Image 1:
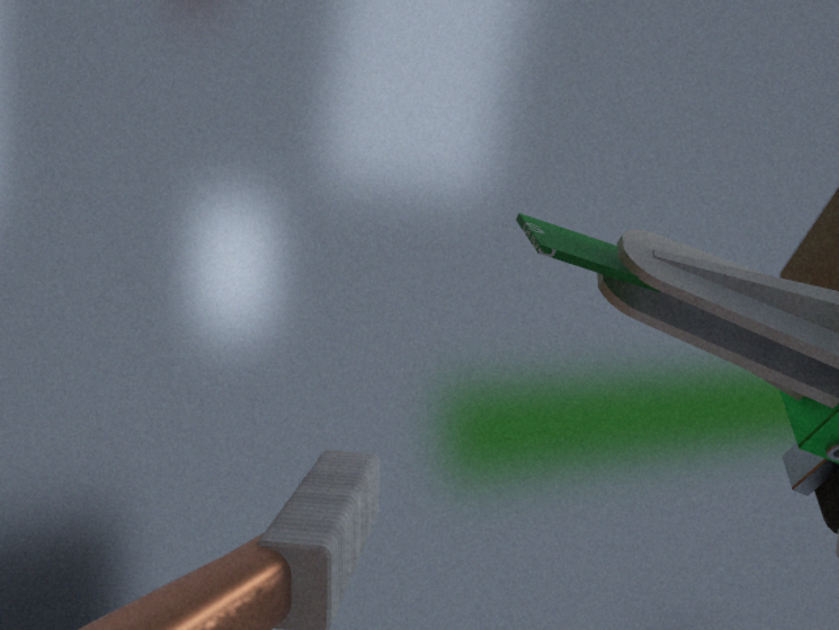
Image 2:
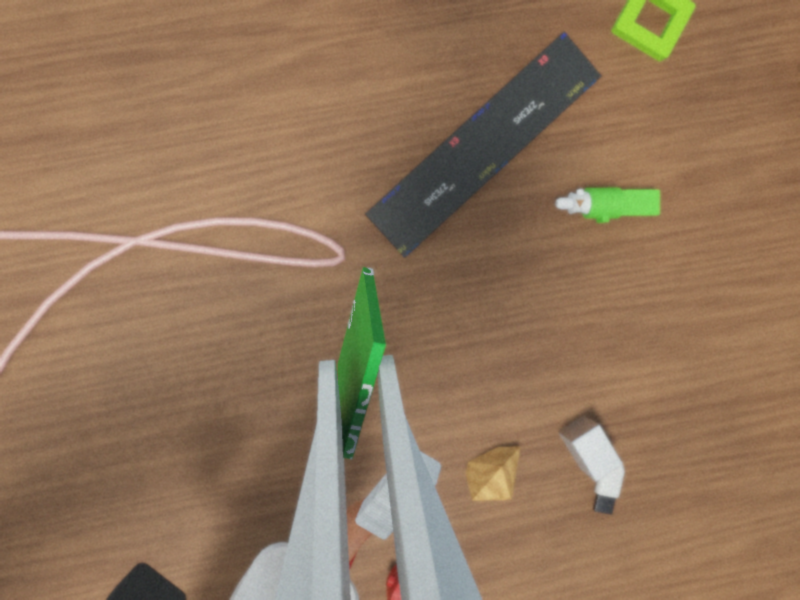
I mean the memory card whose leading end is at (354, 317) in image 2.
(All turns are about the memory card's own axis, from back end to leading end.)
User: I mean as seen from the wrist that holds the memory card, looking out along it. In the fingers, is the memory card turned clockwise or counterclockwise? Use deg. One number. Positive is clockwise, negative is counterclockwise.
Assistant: 17
